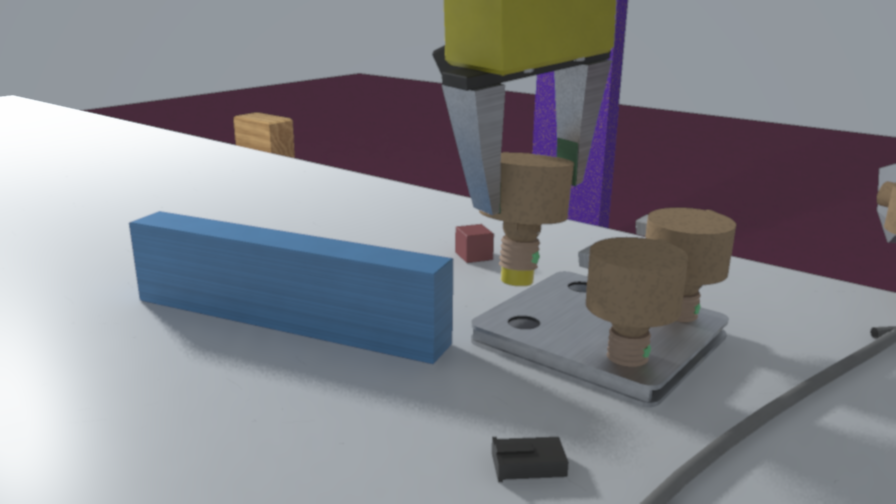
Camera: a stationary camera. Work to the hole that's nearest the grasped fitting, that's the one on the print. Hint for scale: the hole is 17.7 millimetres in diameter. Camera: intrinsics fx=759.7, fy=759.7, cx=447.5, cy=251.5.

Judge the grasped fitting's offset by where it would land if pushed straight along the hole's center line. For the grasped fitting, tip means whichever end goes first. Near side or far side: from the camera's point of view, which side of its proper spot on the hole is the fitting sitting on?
Near side
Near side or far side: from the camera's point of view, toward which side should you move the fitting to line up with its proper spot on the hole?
Far side
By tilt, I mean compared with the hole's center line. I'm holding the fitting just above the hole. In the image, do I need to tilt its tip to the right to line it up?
Yes
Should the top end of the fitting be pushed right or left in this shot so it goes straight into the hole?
Left.
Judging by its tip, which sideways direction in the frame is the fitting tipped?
Left
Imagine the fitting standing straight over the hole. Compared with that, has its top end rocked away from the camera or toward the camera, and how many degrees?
Away from the camera, 5.6 degrees.
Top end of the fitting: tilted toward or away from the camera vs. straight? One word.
away
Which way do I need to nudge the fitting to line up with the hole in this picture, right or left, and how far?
Right, 4.7 mm
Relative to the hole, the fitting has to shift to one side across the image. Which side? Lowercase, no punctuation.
right
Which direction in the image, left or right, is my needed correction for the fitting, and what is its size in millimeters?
Right, 4.7 mm
